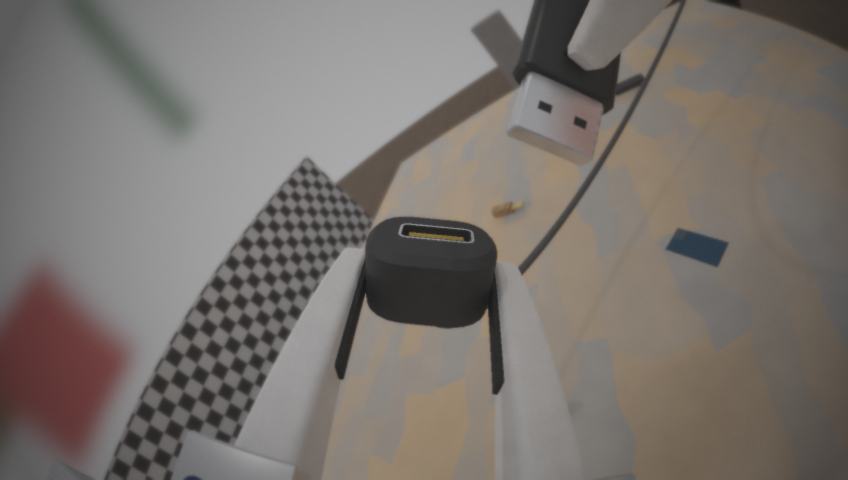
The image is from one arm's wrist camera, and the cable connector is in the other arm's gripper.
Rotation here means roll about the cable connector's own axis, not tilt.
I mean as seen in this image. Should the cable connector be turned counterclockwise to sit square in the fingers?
No

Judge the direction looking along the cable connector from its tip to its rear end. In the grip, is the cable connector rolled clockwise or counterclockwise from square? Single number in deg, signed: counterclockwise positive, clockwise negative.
3.6

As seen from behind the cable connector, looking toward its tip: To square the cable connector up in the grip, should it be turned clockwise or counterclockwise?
Counterclockwise
